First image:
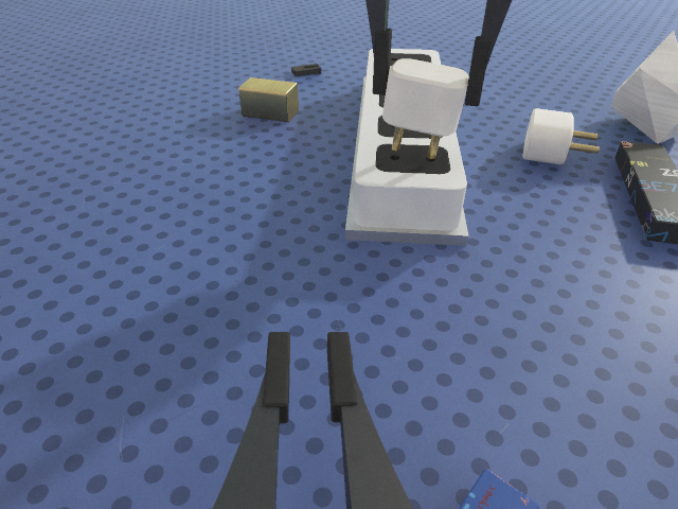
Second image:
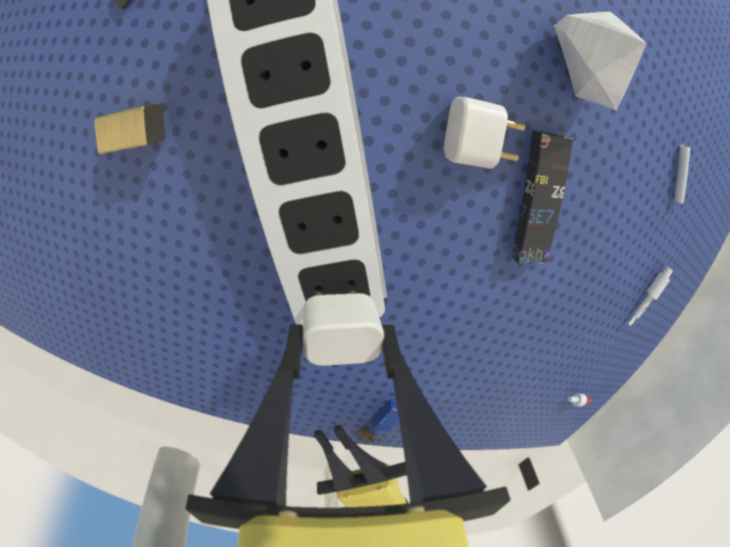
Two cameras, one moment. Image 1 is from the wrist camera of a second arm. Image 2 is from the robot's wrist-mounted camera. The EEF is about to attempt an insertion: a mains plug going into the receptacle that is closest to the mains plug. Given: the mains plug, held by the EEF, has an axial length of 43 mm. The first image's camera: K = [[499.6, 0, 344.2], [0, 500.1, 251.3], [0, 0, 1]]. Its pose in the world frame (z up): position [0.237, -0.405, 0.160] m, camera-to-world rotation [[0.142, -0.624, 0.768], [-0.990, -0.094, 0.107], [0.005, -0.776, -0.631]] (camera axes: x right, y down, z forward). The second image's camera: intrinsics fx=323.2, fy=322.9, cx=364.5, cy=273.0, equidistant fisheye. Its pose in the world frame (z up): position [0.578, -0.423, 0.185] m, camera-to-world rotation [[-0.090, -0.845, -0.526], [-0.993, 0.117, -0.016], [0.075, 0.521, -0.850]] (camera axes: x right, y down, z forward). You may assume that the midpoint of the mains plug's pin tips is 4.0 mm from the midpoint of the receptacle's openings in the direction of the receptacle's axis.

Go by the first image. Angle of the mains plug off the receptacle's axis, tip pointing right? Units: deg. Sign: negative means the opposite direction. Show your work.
Tip at [413, 153]
30 mm back along its center line: [424, 98]
If it were straight, that would be at [418, 98]
The difference has a component of 5.7 px right
At about 2.08 px/mm, that's 5.7 / 2.08 = 2.7 mm
Its tail end leans asin(2.7 / 30) = 5° that way, so its tip points left
=> -5
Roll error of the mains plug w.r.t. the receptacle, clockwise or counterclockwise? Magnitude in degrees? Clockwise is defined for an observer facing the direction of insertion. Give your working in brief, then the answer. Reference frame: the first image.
Across its tip, its midline runs from [391, 148] to [435, 158]
Matched to the receptacle, that would run from [391, 151] to [435, 156]
So it's rolled about 13° clockwise
=> clockwise, 13°
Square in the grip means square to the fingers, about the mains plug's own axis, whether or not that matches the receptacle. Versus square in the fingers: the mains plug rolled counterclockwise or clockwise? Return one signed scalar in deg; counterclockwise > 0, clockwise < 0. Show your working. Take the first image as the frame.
Across its tip, its midline runs from [391, 148] to [435, 158]
Square in the fingers, that would run from [391, 148] to [435, 158]
So it's rolled about 0°
=> 0
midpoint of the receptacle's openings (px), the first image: [412, 158]
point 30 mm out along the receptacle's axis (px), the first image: [417, 103]
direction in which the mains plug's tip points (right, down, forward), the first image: [-0.09, 0.76, 0.64]
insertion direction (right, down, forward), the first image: [-0.01, 0.78, 0.63]
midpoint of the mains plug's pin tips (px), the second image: [335, 294]
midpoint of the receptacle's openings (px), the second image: [334, 286]
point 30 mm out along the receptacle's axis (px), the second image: [334, 320]
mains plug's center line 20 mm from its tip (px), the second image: [339, 315]
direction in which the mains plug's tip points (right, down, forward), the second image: [-0.16, -0.51, 0.85]
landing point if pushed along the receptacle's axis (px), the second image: [335, 290]
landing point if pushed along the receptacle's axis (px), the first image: [412, 160]
